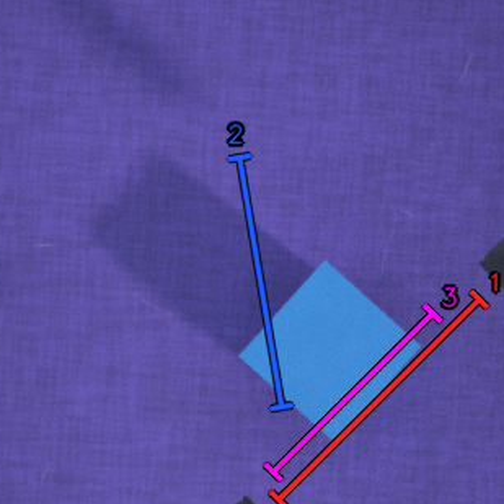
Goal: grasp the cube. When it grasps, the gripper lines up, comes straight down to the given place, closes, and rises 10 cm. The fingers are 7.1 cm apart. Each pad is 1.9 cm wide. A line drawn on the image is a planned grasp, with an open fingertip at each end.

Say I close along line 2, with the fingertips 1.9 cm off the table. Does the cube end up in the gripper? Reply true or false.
false
